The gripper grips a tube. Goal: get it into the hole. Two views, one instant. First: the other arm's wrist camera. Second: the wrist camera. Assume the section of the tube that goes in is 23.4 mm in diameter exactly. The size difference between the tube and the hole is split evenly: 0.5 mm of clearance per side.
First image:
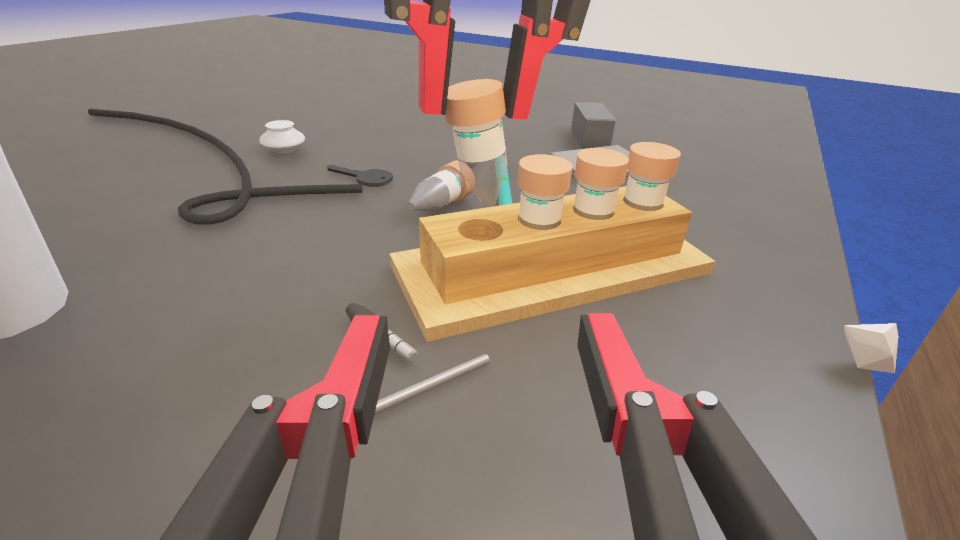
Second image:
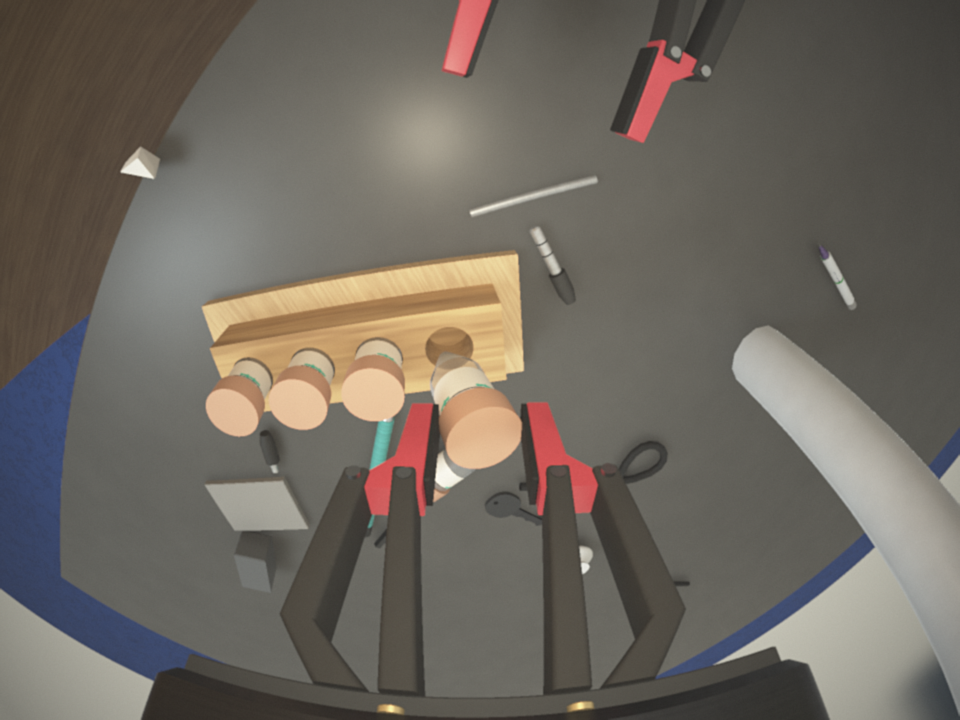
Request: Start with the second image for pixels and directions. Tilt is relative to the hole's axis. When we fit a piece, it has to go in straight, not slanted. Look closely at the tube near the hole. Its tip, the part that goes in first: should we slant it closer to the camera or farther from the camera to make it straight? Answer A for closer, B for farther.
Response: B
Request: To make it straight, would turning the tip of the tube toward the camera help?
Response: No
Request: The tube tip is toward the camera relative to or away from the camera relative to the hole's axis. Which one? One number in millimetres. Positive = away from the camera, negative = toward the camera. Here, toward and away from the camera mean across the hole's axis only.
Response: -5.3
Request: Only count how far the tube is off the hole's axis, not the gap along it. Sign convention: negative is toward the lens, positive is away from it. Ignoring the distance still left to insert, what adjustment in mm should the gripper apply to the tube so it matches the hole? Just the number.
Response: 5.3
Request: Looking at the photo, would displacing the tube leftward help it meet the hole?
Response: No
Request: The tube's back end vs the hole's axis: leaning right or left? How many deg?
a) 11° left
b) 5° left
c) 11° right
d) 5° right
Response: c
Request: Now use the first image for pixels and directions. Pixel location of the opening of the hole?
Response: (480, 229)
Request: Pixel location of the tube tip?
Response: (489, 204)
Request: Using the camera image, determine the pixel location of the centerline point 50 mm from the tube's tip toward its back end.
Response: (474, 109)
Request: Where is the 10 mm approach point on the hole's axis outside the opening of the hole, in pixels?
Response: (481, 212)
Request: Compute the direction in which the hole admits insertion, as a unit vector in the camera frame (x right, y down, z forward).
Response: [-0.04, 0.84, 0.54]
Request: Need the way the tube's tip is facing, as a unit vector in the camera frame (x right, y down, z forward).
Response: [0.15, 0.81, 0.57]
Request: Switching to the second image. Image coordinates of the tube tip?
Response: (445, 357)
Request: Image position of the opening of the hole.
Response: (449, 348)
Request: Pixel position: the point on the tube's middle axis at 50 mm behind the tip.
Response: (477, 423)
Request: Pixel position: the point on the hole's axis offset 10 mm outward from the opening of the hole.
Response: (450, 358)
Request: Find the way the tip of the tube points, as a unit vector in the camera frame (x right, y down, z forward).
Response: [-0.30, -0.49, 0.82]
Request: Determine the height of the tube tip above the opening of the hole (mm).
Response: 17.1 mm
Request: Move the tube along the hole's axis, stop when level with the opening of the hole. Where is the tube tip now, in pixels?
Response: (443, 340)
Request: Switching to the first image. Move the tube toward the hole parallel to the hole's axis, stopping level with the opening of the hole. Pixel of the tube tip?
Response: (488, 233)
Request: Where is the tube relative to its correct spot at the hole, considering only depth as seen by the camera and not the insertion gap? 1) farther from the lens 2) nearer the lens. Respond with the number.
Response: 2
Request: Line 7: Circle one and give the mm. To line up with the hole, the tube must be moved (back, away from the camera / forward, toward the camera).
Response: Back, away from the camera, 4.0 mm
